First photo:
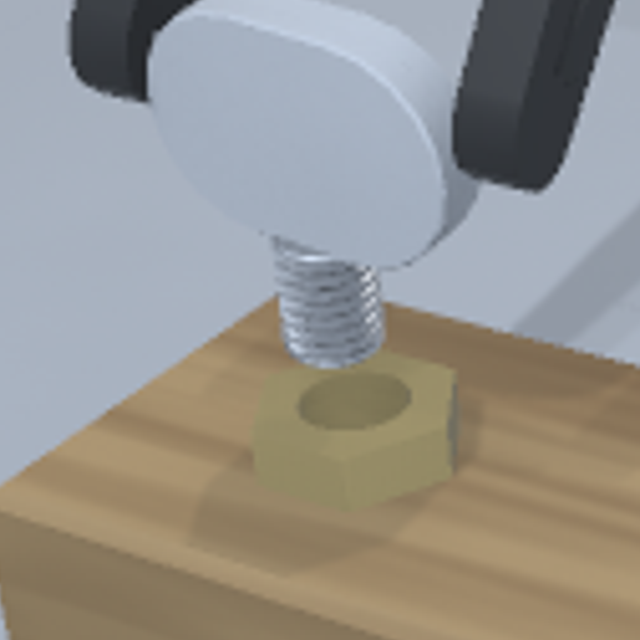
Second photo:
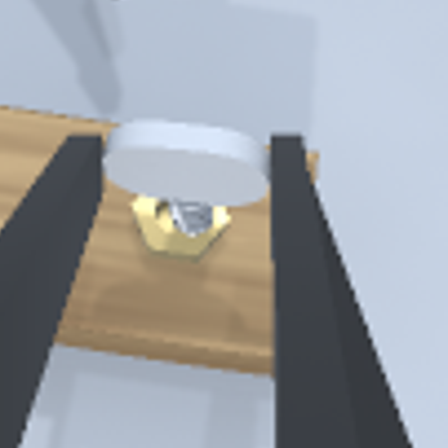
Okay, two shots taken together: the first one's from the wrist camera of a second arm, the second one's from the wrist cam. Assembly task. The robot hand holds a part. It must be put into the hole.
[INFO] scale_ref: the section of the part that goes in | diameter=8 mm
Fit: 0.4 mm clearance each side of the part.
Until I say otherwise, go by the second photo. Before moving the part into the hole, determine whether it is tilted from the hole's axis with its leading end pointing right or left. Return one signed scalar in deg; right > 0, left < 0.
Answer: 5
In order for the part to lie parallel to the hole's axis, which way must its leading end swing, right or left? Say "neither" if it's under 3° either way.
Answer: left
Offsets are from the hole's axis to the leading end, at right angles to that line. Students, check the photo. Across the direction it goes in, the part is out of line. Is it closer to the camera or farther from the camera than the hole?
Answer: Closer
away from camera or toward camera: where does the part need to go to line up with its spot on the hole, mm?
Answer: away from camera, 1.7 mm
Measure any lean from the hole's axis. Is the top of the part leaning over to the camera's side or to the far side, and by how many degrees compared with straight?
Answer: To the far side, 6 degrees.
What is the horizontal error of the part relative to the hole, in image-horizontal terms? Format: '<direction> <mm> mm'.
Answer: right 2.3 mm
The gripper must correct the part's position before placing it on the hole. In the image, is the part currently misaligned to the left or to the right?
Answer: To the right
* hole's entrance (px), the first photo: x=354, y=400
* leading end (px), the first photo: x=335, y=339
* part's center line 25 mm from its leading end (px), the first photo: x=301, y=56
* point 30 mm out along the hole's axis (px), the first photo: x=310, y=35
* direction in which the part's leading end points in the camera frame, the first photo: [0.00, 0.79, 0.61]
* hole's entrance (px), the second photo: x=180, y=212
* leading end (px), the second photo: x=193, y=215
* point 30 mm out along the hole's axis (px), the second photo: x=182, y=149
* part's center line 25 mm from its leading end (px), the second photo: x=184, y=146
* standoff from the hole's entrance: 4.0 mm
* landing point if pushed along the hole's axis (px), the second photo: x=192, y=222
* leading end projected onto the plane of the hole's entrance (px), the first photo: x=340, y=384
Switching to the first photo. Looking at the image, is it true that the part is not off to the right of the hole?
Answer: Yes
